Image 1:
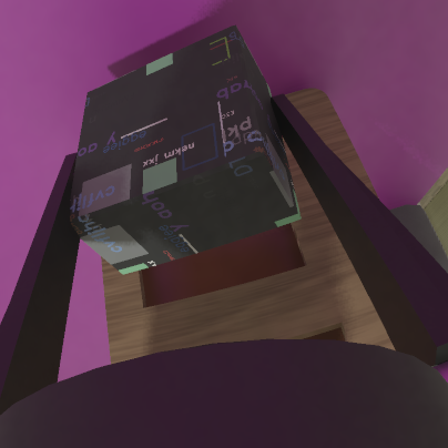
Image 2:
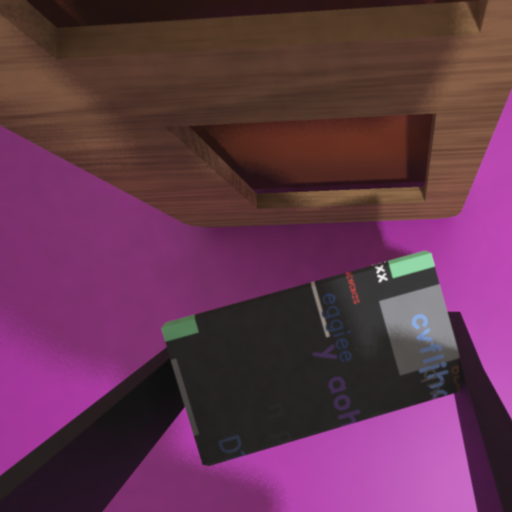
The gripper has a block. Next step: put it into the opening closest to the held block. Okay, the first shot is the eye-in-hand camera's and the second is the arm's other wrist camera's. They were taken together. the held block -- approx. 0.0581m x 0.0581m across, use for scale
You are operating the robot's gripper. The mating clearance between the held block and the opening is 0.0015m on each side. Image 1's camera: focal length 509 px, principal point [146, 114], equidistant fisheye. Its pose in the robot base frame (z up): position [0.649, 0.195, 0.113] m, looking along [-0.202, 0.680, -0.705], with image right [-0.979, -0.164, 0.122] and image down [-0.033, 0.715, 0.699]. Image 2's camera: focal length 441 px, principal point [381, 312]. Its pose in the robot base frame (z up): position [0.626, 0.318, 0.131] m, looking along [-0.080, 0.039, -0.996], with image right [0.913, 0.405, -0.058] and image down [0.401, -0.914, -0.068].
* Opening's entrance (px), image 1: [208, 219]
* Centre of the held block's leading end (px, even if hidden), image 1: [203, 177]
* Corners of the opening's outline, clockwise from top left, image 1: [126, 178], [263, 140], [306, 265], [143, 308]
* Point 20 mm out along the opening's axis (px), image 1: [199, 191]
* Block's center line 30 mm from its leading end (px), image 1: [158, 119]
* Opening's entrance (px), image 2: [324, 172]
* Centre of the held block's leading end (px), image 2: [310, 289]
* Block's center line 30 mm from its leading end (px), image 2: [340, 393]
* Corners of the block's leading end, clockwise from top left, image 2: [166, 322], [425, 250], [398, 269], [237, 314]
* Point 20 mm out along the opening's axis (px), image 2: [325, 240]
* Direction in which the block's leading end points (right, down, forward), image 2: [-0.27, -0.96, -0.04]
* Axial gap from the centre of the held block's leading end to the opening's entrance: 34.9 mm
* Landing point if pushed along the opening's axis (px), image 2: [309, 165]
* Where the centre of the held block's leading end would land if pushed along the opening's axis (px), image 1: [219, 228]
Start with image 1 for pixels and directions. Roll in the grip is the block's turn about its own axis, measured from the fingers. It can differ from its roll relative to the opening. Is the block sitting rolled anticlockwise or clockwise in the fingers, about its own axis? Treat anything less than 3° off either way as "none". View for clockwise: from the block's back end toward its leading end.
Clockwise
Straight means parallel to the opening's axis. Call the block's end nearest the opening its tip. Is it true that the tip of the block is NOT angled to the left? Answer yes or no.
yes
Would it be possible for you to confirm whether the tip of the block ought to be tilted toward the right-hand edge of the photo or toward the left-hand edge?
It ought to be tilted toward the left-hand edge.
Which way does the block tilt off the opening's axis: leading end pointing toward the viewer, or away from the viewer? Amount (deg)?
Toward, 8°
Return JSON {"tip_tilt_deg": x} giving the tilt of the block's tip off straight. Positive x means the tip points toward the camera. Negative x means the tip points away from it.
{"tip_tilt_deg": 8}
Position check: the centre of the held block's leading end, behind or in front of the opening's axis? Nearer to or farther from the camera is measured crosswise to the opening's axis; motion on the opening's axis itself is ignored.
In front
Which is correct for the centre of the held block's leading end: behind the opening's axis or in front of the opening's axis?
In front
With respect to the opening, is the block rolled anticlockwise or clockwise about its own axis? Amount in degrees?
Clockwise, 6°
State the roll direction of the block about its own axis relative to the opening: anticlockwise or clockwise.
Clockwise
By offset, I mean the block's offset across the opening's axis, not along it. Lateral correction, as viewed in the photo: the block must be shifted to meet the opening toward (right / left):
Left
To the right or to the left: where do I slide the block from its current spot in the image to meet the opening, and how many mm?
To the left, 2.7 mm
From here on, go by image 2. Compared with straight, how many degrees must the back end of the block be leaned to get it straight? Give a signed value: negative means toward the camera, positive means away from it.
-4°
